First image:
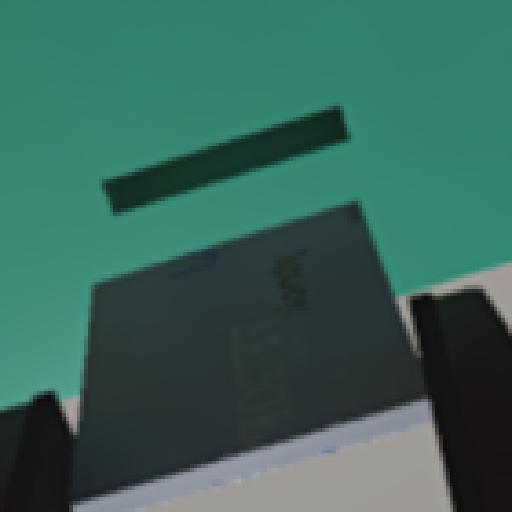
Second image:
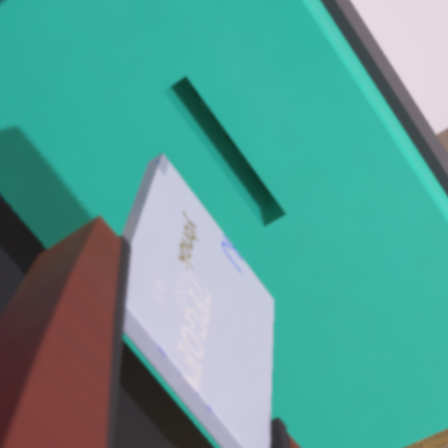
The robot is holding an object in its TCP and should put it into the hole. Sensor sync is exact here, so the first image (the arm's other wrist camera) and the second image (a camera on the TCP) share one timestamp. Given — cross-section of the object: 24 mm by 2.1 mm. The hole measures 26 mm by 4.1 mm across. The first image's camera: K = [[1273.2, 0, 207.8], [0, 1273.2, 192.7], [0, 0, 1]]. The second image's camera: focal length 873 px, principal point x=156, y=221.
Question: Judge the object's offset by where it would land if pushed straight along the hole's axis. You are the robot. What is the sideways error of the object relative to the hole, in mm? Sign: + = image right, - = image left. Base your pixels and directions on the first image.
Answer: -1 mm
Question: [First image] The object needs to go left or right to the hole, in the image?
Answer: Right
